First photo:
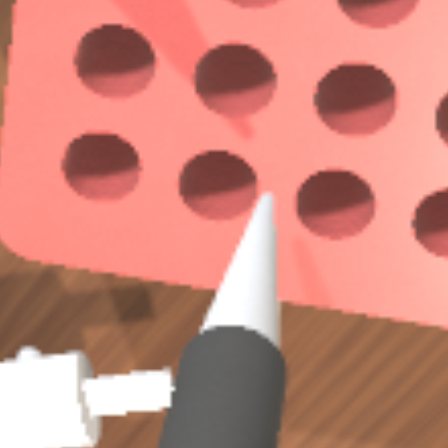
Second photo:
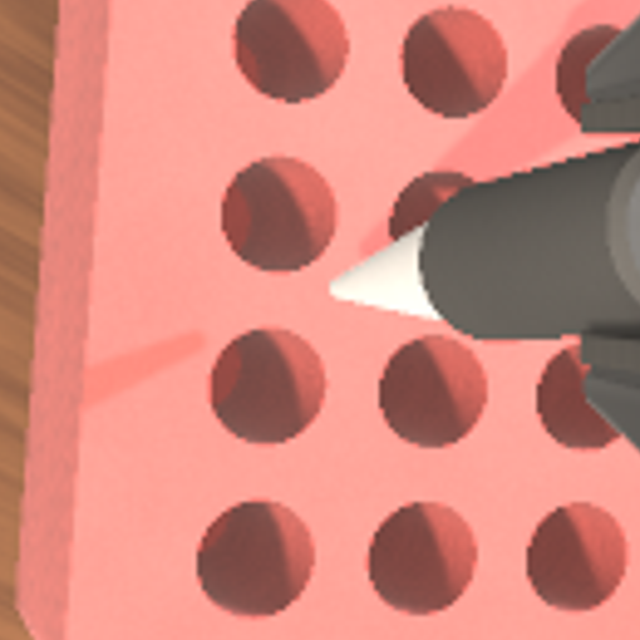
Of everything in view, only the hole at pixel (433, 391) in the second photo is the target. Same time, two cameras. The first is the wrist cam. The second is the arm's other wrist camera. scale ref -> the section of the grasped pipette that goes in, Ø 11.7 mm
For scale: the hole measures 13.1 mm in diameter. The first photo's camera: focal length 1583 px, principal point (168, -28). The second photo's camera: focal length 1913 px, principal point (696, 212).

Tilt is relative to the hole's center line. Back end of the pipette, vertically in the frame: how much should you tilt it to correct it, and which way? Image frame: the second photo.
4°, down

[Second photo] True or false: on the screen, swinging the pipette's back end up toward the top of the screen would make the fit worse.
True

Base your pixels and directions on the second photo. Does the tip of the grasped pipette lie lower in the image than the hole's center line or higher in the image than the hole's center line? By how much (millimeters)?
Higher, 9.9 mm

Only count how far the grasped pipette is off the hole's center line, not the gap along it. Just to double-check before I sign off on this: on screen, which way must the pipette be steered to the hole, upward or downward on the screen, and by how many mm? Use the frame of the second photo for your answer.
Downward, 9.9 mm

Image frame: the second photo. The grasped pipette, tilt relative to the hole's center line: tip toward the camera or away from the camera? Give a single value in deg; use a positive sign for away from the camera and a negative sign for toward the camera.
-1

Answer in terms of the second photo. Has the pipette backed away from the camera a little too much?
No

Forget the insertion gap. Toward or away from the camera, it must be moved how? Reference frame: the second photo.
Away from the camera
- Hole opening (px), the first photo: (355, 100)
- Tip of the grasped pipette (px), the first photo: (267, 199)
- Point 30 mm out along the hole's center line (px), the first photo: (359, 197)
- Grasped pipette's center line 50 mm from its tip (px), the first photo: (229, 390)
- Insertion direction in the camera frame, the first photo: [0.09, -0.38, 0.92]
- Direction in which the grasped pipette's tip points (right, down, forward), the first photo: [0.15, -0.34, 0.93]
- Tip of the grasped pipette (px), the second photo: (340, 287)
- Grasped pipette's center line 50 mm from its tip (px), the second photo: (512, 258)
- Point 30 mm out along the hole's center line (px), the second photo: (524, 411)
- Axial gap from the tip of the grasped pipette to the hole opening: 9.9 mm
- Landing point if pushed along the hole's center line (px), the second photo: (316, 285)
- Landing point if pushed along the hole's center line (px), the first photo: (269, 168)
